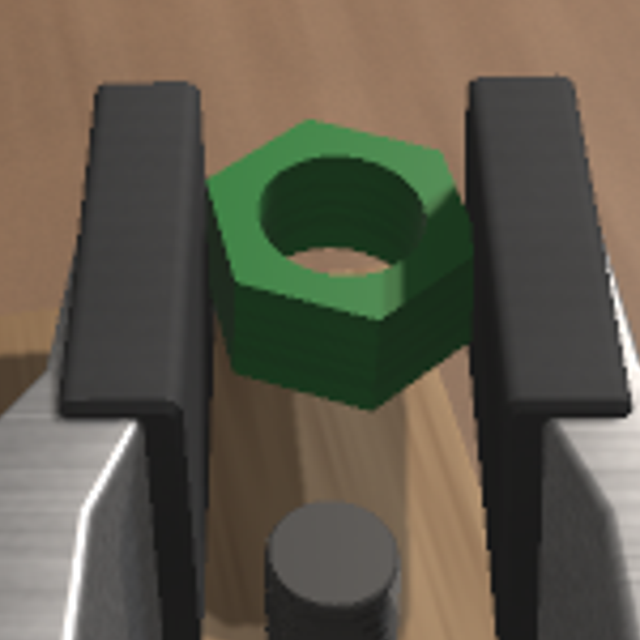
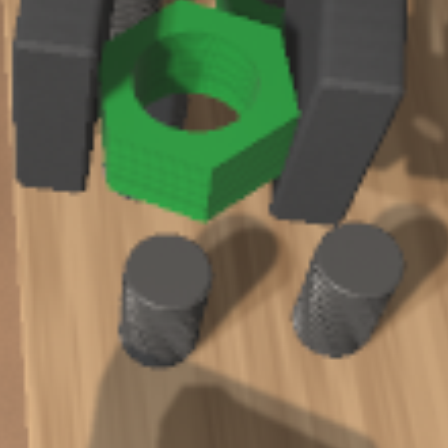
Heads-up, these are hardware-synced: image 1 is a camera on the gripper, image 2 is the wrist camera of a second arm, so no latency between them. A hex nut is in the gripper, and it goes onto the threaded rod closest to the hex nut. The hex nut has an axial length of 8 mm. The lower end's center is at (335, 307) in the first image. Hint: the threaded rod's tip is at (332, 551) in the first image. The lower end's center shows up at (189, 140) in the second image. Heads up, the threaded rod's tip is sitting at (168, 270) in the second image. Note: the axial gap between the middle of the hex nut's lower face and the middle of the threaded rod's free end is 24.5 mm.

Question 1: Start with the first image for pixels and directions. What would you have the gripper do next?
It's lined up and straight, so push it straight on.
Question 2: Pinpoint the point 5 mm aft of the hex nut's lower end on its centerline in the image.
(339, 253)
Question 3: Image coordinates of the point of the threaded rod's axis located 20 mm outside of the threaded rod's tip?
(335, 353)
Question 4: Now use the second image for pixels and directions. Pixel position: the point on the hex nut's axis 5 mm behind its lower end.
(193, 105)
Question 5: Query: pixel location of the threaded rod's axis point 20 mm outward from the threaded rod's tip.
(184, 169)
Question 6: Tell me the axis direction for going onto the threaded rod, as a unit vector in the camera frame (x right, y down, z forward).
[0.02, 0.44, 0.90]
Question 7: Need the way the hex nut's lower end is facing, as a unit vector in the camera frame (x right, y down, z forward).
[0.05, 0.46, 0.89]
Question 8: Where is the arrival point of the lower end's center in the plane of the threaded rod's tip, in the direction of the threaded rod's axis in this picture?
(168, 268)
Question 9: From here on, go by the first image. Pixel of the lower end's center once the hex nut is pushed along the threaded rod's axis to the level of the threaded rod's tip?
(332, 554)
